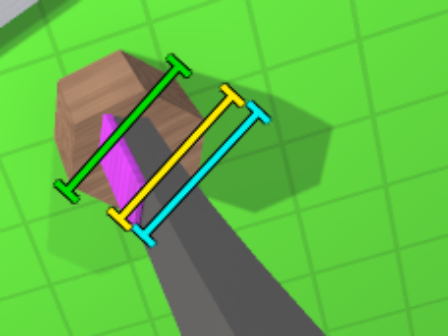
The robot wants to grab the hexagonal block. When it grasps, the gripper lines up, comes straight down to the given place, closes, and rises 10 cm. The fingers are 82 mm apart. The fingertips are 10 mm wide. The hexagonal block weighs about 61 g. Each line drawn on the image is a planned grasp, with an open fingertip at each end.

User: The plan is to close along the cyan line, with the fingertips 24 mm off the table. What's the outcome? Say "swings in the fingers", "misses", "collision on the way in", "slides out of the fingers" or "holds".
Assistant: misses
